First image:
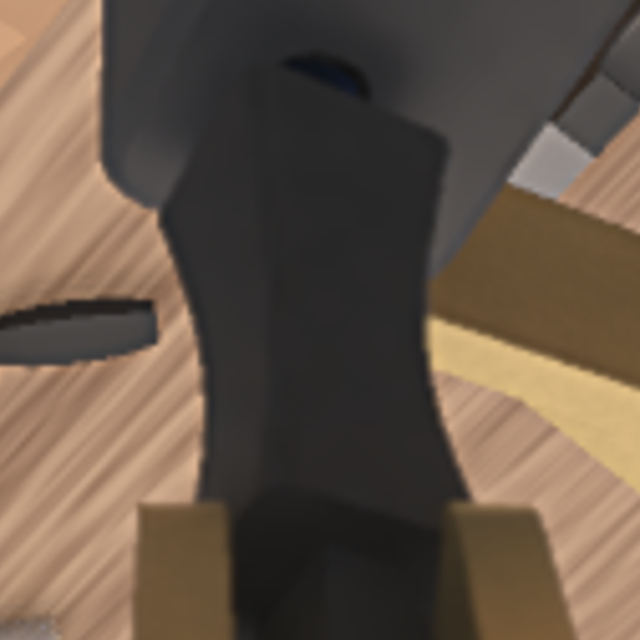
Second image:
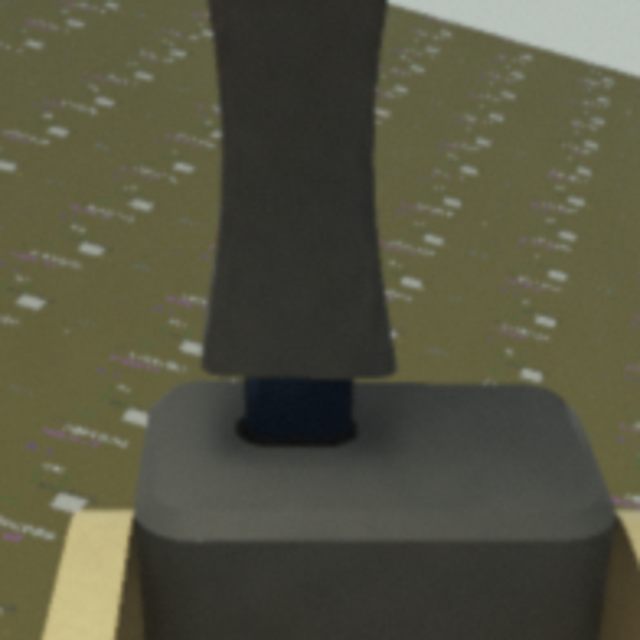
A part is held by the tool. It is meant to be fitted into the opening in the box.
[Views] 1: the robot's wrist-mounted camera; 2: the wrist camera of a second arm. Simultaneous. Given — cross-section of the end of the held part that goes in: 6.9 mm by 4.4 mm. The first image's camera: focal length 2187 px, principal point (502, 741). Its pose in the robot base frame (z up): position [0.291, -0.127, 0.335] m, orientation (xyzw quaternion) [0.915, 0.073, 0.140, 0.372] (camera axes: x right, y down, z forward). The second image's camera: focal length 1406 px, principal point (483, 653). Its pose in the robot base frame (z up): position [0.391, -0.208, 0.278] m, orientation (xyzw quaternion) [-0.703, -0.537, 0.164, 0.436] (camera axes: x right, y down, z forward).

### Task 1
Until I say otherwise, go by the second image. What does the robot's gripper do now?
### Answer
It's lined up and straight, so slide it straight in.
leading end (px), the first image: (298, 114)
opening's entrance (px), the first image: (305, 117)
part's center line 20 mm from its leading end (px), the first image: (316, 395)
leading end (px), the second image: (299, 423)
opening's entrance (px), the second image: (297, 428)
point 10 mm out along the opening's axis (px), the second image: (296, 277)
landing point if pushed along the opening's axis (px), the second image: (299, 425)
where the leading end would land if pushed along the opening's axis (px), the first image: (298, 112)
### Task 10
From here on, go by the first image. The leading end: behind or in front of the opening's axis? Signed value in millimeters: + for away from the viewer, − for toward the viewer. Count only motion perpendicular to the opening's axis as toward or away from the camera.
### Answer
-0.3
